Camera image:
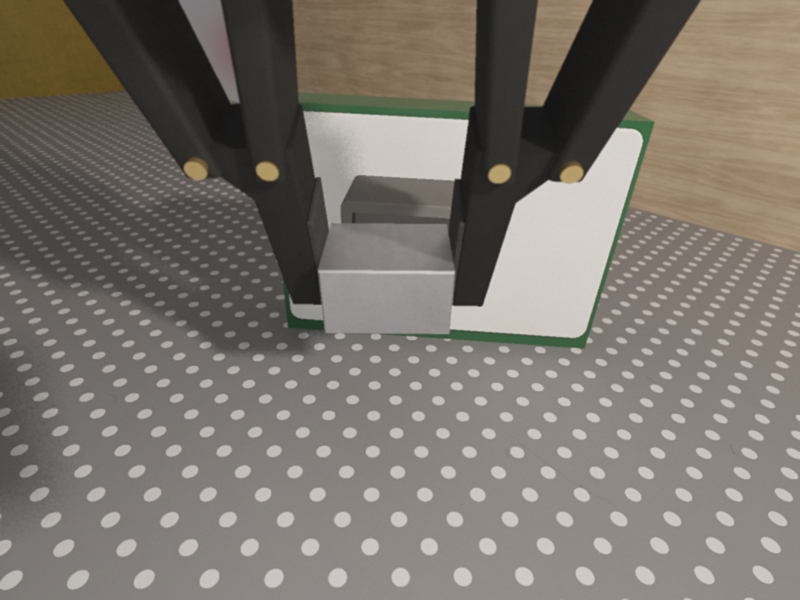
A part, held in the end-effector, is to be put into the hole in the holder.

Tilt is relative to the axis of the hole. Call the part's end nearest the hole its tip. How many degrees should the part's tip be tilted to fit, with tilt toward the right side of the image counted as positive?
4°
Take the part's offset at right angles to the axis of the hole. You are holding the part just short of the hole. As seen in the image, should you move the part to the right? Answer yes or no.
Yes
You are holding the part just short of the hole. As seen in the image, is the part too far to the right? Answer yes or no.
No
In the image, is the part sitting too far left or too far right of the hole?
Left
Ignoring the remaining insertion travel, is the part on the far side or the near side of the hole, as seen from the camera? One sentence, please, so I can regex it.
It is on the near side.
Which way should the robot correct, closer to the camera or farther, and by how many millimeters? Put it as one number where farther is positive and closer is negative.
+3.3 mm
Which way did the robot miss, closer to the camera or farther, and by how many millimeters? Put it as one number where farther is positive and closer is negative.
-3.3 mm
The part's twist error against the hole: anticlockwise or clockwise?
The twist error is anticlockwise.
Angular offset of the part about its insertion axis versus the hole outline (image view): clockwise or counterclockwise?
counterclockwise
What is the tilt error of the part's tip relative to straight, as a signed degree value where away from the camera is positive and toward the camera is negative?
-3°
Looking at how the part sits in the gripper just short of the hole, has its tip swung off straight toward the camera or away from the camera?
Its tip has swung 3° toward the camera.
